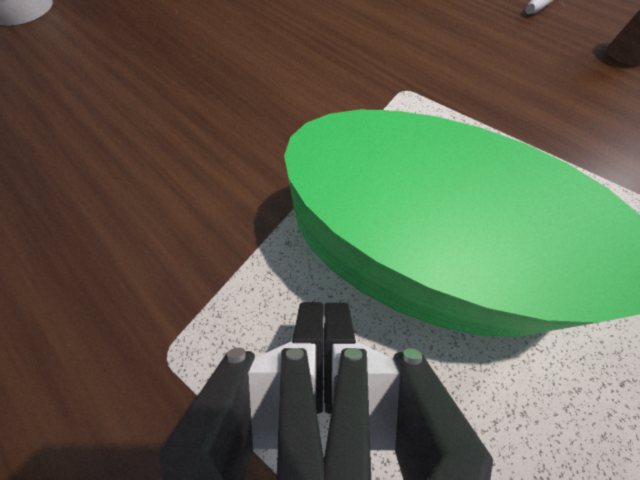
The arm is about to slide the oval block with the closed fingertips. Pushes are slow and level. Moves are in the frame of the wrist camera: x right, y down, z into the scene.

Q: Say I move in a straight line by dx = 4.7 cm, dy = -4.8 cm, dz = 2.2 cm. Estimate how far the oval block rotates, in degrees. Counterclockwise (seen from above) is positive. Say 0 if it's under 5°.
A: -18

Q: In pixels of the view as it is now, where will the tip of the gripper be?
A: [424, 214]

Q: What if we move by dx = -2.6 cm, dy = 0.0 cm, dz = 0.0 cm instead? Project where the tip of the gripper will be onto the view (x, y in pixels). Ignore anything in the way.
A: [257, 332]

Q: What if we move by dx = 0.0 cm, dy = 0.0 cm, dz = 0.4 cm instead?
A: [323, 329]
